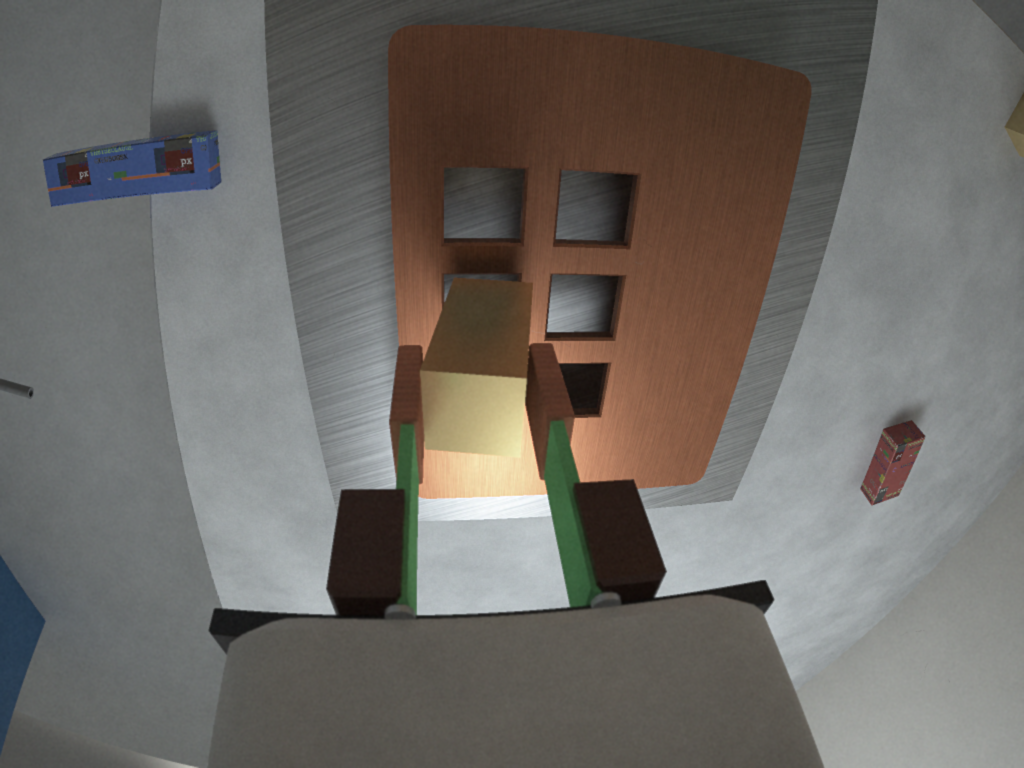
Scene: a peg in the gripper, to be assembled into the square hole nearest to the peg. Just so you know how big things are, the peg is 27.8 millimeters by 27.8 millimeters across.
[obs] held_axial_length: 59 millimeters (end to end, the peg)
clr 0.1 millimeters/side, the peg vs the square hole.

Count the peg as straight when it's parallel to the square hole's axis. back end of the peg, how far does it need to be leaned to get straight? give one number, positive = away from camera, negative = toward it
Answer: +2°

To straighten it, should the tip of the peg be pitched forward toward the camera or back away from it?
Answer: The tip should be pitched forward toward the camera.

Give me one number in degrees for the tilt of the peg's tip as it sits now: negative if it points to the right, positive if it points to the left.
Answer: -9°

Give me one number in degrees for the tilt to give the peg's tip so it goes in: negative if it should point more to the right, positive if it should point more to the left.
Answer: +9°

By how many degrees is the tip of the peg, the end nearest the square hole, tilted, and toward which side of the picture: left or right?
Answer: 9° to the right

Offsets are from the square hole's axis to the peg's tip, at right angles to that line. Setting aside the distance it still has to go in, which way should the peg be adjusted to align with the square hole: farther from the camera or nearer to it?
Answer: Farther

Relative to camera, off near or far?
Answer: Near

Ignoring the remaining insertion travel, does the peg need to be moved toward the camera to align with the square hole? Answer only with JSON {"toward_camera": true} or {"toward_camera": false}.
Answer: {"toward_camera": false}

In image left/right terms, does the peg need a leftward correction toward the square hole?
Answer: Yes

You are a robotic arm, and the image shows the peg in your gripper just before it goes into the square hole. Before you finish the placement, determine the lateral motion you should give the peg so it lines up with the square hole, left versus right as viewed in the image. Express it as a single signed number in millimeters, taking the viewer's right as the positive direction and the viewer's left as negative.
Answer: -4 mm
